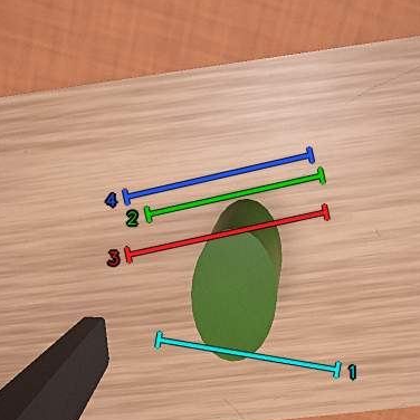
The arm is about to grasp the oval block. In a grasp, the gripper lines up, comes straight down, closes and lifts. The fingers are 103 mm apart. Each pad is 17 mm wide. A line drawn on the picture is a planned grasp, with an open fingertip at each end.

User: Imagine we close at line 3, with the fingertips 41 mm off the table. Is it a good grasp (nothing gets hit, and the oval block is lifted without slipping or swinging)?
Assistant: No.
